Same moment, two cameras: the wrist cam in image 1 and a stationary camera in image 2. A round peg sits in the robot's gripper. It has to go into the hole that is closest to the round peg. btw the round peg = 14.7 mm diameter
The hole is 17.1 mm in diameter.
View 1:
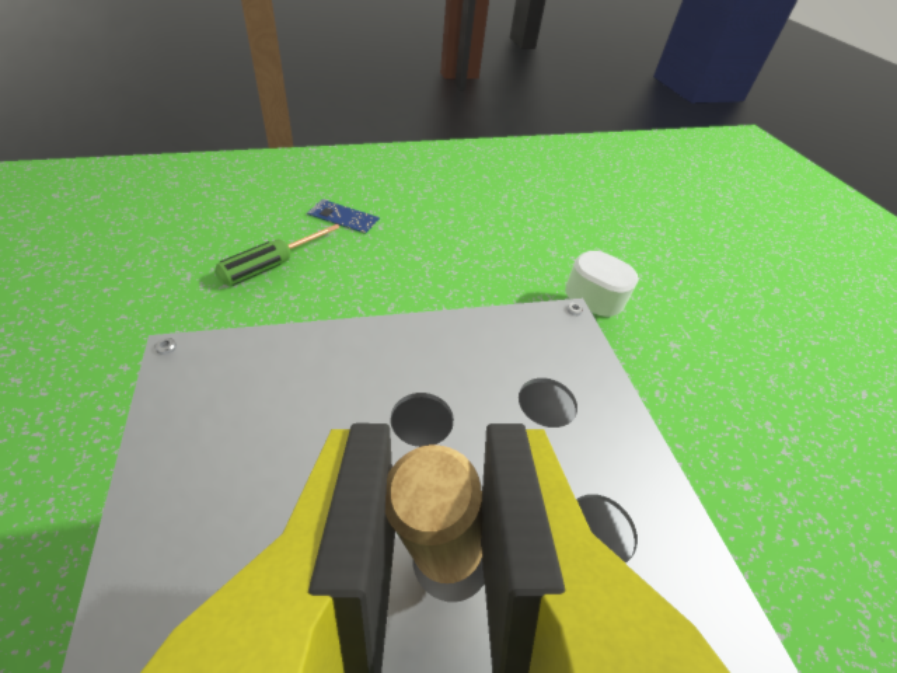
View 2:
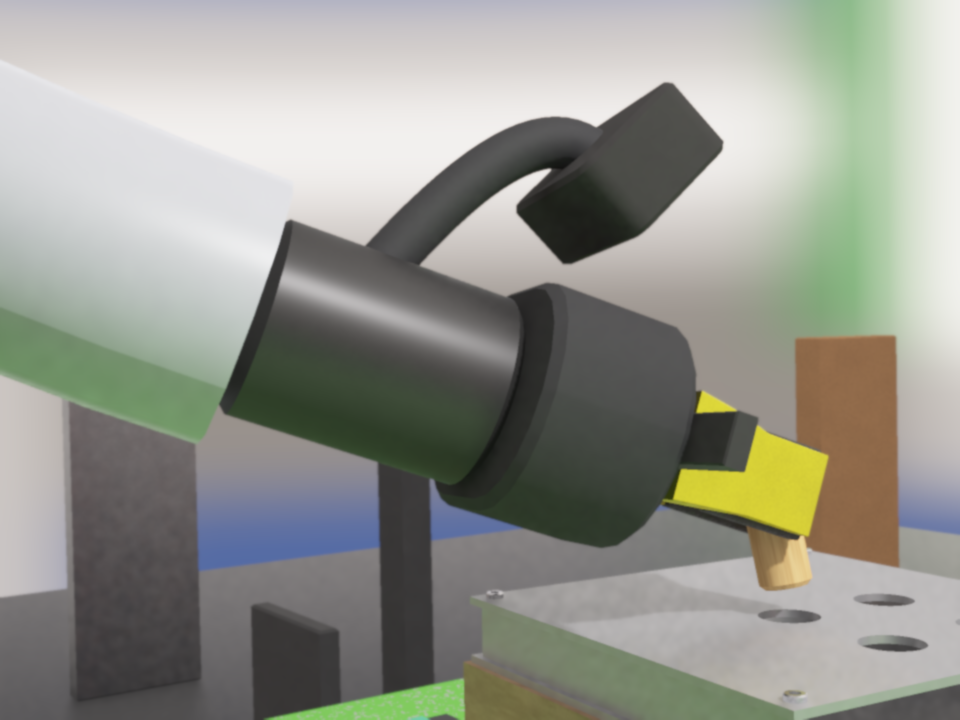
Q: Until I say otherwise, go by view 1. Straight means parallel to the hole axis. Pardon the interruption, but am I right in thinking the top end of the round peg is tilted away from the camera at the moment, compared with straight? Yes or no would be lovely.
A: No
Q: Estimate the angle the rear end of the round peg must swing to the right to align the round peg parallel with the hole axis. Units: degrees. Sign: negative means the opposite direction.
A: +7
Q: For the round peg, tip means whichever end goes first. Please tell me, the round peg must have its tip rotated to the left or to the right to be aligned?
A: To the left.
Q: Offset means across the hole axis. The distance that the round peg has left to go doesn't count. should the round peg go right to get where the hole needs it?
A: yes
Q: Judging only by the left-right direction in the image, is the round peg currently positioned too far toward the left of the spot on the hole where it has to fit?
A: Yes
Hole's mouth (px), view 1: (451, 558)
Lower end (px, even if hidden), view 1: (448, 545)
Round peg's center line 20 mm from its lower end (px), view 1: (440, 520)
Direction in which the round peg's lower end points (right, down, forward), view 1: [0.07, 0.58, 0.81]
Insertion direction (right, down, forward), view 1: [-0.10, 0.67, 0.74]
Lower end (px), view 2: (786, 586)
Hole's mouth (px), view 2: (789, 616)
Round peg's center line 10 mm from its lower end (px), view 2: (779, 550)
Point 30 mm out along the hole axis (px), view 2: (787, 507)
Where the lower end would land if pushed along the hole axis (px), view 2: (787, 614)
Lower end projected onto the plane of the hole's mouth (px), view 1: (444, 557)
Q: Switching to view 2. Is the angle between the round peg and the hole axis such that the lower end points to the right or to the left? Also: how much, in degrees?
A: 11° right
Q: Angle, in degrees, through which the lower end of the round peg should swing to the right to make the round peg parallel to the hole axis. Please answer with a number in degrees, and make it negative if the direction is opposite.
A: -11
